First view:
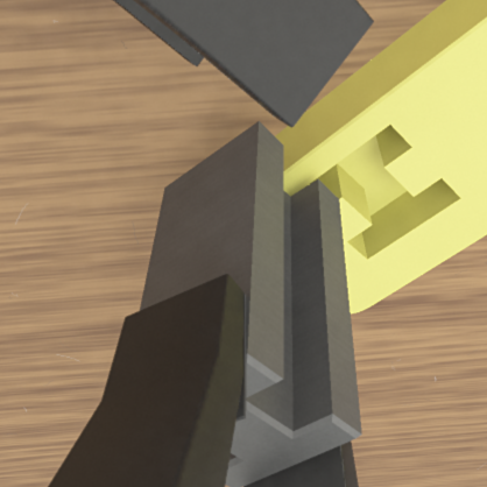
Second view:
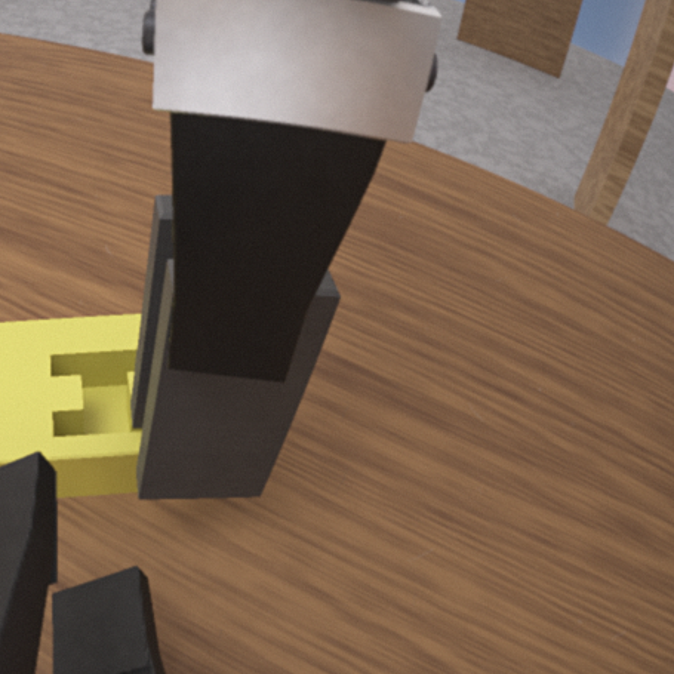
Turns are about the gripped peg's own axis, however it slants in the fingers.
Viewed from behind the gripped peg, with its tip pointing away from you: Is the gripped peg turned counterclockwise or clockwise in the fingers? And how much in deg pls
counterclockwise, 11.6 degrees

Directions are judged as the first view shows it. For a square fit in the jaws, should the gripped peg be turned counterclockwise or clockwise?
clockwise
